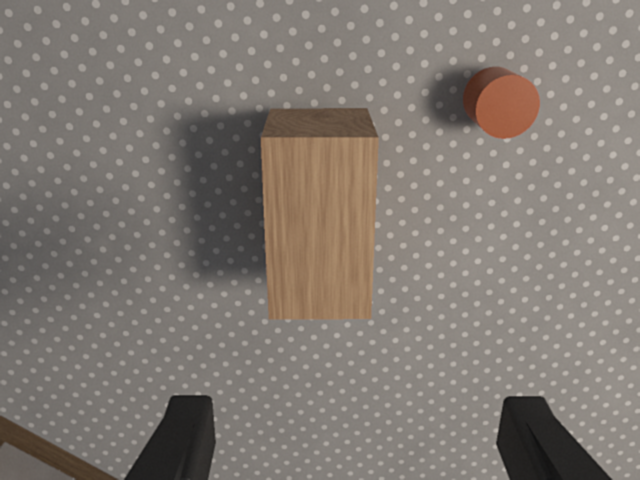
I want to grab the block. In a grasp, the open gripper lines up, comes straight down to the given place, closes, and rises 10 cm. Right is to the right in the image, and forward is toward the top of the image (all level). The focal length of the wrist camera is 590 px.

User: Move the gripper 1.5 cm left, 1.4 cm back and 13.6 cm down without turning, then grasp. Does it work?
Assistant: Yes.

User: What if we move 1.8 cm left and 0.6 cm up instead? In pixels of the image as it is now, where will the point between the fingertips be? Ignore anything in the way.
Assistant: [273, 439]

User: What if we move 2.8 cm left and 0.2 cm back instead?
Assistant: [231, 427]

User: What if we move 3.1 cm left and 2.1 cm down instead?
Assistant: [227, 365]

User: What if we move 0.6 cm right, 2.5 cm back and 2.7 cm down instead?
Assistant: [371, 423]

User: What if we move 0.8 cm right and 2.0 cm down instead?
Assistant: [382, 365]
